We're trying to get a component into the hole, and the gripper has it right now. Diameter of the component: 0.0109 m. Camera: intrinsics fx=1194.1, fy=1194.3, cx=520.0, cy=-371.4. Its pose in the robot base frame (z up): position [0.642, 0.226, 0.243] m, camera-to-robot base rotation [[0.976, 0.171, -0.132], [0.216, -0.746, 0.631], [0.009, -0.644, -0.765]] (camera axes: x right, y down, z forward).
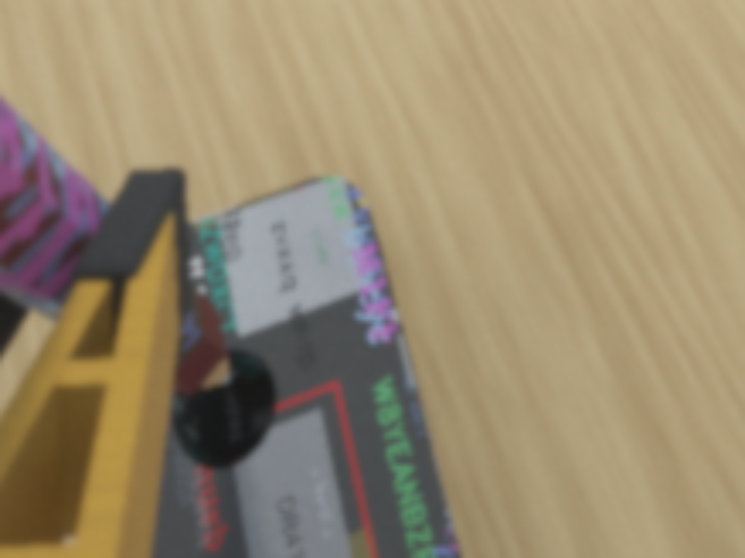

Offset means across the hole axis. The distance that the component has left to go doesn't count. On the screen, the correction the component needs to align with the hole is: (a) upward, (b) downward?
(b) downward
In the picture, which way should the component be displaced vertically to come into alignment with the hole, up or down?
Down
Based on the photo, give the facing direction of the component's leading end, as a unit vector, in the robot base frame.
[0.02, 0.01, -1.00]
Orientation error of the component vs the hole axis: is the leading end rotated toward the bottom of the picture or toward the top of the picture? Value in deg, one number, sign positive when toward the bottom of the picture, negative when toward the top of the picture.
0
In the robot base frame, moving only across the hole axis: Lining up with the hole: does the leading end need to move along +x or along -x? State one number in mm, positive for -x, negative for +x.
-0.8
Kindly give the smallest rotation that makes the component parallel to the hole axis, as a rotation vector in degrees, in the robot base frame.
[-1, 1, 0]
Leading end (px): [225, 377]
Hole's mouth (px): [224, 406]
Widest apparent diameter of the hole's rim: 127 px
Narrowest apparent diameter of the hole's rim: 102 px
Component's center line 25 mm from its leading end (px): [187, 347]
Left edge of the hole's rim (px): [171, 406]
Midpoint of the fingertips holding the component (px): [80, 241]
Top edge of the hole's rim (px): [232, 346]
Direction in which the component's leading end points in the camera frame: [0.01, 0.64, 0.77]
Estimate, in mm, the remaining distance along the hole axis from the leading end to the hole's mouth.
Unclear from nearly end-on: roughly 0 to 19 mm. A side view would settle it.
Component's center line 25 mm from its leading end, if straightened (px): [190, 345]
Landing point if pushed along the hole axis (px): [227, 379]
